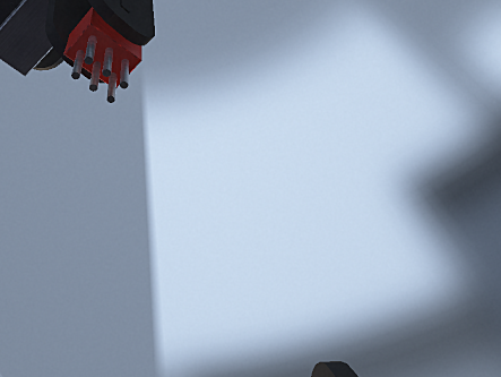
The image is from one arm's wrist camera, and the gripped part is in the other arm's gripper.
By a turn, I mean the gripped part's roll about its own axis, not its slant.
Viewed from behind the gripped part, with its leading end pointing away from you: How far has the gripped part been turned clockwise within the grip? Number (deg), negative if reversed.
4
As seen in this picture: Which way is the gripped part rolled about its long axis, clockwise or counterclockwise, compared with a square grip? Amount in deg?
counterclockwise, 4°
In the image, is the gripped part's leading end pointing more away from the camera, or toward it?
toward
